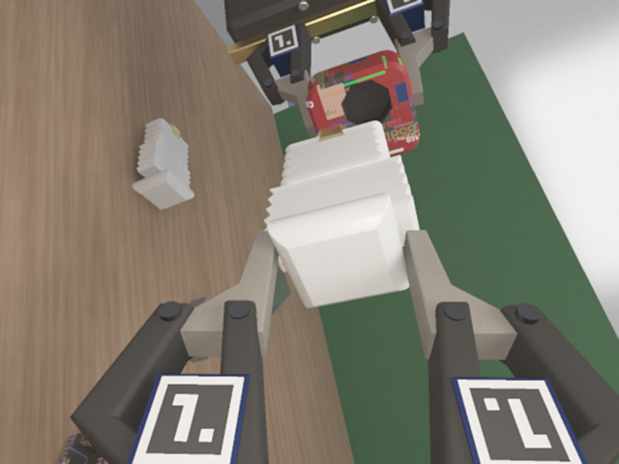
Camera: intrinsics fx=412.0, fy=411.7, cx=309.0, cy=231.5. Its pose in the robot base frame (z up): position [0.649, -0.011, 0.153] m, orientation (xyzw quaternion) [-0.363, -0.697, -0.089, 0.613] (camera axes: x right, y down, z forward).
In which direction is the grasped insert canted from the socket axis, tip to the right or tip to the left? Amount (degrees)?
0°
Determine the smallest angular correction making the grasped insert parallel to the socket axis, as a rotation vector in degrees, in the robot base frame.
[0, 0, 0]
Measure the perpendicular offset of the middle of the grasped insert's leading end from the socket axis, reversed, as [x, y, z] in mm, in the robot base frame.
[0.7, 0.0, 14.8]
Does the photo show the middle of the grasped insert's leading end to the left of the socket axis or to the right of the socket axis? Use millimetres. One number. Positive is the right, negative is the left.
-14.5
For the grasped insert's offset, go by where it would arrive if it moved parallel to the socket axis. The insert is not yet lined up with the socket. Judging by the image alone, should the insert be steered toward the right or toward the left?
Toward the right
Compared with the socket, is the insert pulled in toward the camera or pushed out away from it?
Pushed out
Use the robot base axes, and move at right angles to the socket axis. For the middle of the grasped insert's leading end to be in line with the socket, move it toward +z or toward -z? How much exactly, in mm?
+z, 14.8 mm
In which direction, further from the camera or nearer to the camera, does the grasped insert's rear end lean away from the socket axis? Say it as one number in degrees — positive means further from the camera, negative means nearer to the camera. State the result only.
0
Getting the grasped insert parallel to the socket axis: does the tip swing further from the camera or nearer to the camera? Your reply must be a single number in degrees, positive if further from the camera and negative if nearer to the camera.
0
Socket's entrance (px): [366, 105]
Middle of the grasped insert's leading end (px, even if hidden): [336, 143]
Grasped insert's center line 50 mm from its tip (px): [340, 218]
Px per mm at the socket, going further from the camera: 2.2
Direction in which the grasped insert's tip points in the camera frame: [0.03, -0.63, 0.78]
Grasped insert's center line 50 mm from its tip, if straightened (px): [340, 218]
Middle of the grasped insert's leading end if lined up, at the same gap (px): [372, 130]
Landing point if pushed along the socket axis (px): [335, 117]
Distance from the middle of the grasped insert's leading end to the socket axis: 14.8 mm
